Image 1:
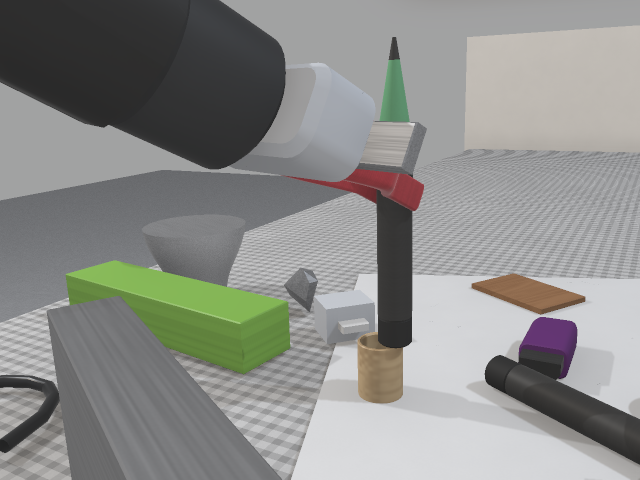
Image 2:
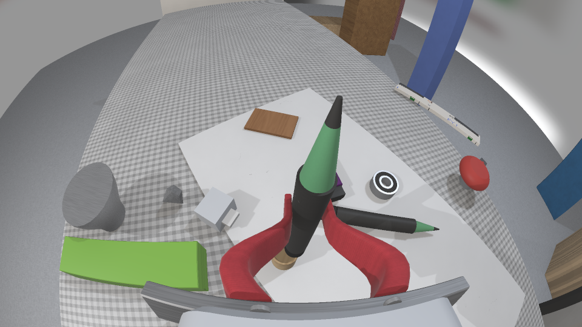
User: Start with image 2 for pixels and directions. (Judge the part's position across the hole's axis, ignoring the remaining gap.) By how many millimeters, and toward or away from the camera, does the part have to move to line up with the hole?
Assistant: 4 mm toward the camera.
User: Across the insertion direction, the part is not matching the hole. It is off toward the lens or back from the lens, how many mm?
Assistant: Back from the lens, 4 mm.
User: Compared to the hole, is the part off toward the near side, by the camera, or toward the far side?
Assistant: Toward the far side, 4 mm.
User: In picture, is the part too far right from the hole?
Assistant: Yes
